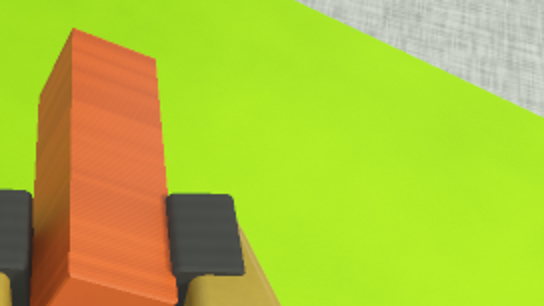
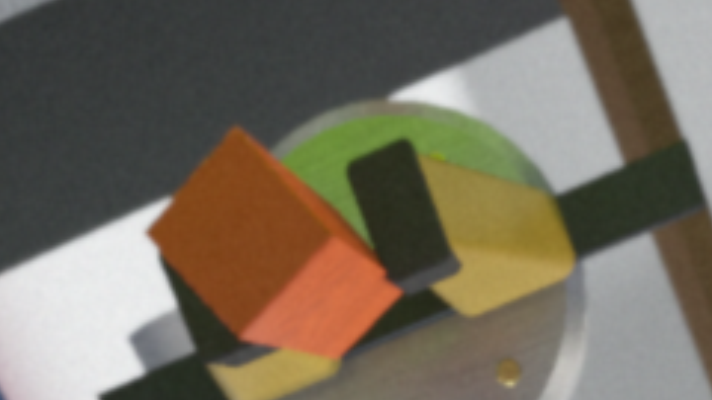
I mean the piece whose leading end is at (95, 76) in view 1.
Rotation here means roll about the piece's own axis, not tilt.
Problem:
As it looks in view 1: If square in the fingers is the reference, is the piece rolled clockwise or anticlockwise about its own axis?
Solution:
clockwise

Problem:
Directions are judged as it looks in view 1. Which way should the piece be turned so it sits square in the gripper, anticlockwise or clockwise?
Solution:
anticlockwise
